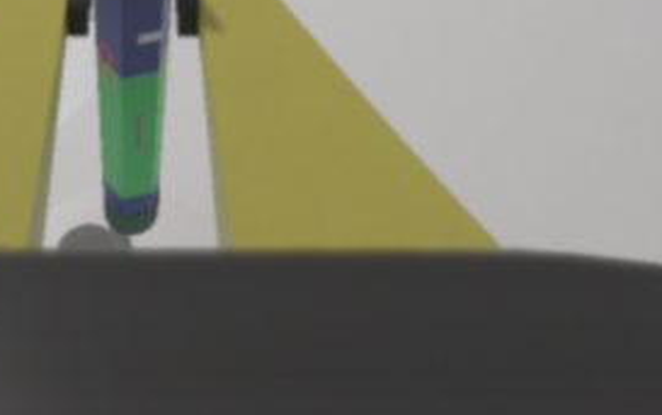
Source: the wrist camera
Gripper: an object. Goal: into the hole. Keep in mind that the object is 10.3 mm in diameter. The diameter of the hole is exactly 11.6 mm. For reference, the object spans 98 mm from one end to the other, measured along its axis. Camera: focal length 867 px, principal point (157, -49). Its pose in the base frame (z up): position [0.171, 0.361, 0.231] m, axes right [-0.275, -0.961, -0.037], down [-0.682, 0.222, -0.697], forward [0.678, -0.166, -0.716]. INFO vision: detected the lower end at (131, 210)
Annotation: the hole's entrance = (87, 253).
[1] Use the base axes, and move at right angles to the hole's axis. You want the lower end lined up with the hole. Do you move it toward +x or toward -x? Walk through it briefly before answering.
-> Move to the right ≈ -9.2 mm, along [-0.09, -1.00, 0.00]
Move away from the viewer ≈ -6.2 mm, along [1.00, -0.09, 0.00]
x: -9.2 × -0.09 + -6.2 × 1.0 = -5.4 mm
So: -x
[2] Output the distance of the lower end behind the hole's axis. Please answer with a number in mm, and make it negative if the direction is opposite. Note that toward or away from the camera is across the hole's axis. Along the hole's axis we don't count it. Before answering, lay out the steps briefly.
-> Lower end at (131, 210), hole at (87, 253)
Gap along the axis ≈ 0.6 mm
Pushed straight in, it lands at (131, 212)
Its miss has a component of 31.9 px away from the viewer
Scale that way ≈ 5.12 px/mm
Offset = 31.9 / 5.12 = 6.2 mm
So: 6.2
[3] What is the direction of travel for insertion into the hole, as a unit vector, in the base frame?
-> [0.00, 0.00, -1.00]
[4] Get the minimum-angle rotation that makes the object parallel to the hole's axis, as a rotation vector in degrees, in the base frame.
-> [-2, 6, 0]
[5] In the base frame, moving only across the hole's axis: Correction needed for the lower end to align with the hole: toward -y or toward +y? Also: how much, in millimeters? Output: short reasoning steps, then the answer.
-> Move to the right ≈ -9.2 mm, along [-0.09, -1.00, 0.00]
Move away from the viewer ≈ -6.2 mm, along [1.00, -0.09, 0.00]
y: -9.2 × -1.0 + -6.2 × -0.09 = 9.8 mm
So: 9.8 mm +y
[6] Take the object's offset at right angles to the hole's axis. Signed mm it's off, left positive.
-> -9.2 mm
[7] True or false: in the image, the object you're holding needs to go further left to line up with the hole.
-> True
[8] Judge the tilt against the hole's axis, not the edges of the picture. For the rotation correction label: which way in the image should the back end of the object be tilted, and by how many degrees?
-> Left, 3°
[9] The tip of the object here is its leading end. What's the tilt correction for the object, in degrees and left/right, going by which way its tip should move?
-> 3° right
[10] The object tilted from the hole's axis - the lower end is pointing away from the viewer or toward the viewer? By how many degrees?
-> 6° away
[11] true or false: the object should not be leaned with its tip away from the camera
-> true
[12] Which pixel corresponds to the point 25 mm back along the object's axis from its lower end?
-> (131, 150)
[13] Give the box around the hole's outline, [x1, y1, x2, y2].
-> [54, 223, 119, 285]
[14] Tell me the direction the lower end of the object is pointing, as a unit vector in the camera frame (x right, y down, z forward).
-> [-0.03, 0.63, 0.78]
